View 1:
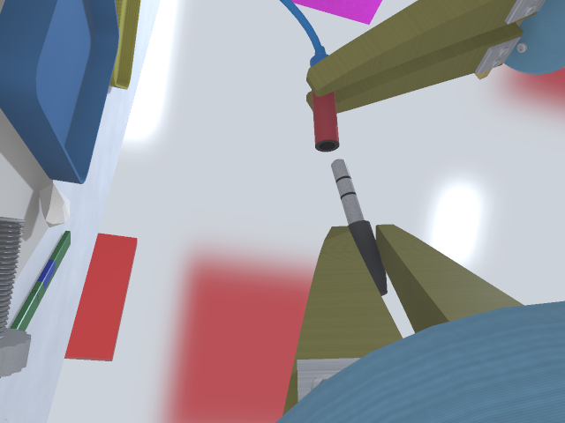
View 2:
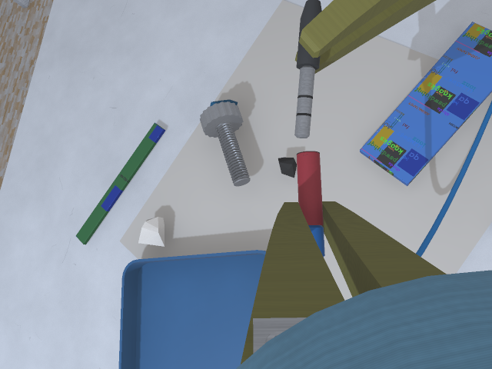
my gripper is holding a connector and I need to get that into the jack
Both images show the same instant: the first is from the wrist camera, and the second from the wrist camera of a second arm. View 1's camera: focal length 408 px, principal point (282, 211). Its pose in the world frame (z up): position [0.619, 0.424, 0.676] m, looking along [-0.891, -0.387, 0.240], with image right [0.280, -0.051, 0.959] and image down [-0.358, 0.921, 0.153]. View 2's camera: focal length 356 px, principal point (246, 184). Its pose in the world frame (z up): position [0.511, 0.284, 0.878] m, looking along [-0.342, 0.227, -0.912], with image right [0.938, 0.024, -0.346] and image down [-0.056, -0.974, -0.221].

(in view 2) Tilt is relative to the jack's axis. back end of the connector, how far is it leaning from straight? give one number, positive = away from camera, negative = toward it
-8.8°

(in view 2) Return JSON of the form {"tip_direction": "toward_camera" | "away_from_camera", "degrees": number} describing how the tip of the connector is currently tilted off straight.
{"tip_direction": "away_from_camera", "degrees": 8.8}

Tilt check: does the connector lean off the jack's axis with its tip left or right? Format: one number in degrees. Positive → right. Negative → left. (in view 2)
-7.3

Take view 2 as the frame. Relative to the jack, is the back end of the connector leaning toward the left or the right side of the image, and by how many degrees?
Toward the right side, 7.3 degrees

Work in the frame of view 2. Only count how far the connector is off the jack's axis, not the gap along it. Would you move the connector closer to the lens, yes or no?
No

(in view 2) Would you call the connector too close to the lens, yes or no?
Yes

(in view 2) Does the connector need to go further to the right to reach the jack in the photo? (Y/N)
Y

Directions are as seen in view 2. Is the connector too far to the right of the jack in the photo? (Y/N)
N
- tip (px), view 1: (337, 162)
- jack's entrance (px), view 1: (327, 145)
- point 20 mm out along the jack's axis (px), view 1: (330, 190)
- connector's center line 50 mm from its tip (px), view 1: (372, 275)
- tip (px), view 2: (301, 137)
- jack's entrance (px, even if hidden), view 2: (308, 153)
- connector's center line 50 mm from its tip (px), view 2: (311, 19)
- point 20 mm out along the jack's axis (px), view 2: (306, 109)
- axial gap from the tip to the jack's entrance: 6.1 mm
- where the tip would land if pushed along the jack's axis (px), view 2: (302, 151)
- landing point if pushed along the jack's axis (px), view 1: (336, 149)
